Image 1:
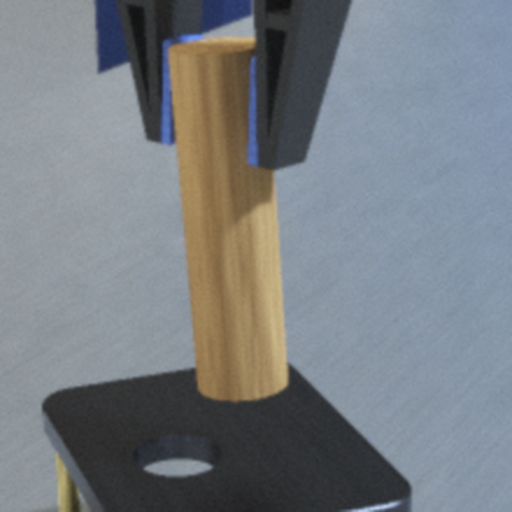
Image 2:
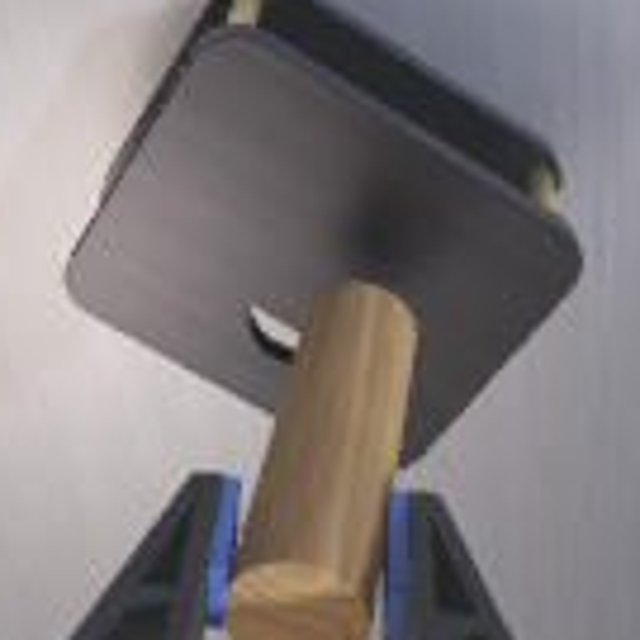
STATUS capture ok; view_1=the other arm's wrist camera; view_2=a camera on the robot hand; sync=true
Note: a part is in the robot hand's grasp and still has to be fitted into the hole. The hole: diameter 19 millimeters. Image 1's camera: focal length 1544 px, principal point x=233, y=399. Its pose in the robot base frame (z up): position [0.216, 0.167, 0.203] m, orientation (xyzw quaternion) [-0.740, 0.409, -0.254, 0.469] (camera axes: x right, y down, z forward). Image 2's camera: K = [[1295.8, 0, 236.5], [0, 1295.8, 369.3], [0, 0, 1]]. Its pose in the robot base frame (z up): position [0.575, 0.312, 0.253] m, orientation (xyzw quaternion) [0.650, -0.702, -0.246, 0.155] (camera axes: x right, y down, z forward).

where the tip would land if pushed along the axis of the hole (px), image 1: x=243, y=454
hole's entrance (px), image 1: x=178, y=454
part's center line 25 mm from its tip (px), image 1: x=233, y=268
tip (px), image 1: x=242, y=383
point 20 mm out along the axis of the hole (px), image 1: x=175, y=368
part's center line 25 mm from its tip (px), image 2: x=341, y=416
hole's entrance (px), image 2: x=300, y=322
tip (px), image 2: x=360, y=332
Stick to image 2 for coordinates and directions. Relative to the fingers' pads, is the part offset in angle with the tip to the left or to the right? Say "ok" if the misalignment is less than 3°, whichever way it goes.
right
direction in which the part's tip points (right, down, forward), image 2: [0.19, -0.53, 0.82]
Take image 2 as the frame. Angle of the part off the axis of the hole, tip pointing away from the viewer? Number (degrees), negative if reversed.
0
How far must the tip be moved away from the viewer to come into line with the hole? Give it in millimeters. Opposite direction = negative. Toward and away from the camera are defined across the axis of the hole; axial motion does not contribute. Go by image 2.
+9.0
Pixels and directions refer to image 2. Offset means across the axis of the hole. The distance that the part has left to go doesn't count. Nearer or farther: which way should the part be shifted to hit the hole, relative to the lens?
Farther
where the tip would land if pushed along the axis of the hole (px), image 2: x=362, y=283
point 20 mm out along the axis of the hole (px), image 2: x=293, y=383
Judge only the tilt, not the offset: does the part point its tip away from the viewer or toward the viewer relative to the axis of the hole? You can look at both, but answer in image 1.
toward
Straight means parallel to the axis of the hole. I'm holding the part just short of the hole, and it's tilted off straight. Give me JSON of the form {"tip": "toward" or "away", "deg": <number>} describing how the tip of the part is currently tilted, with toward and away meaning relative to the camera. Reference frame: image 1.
{"tip": "toward", "deg": 4}
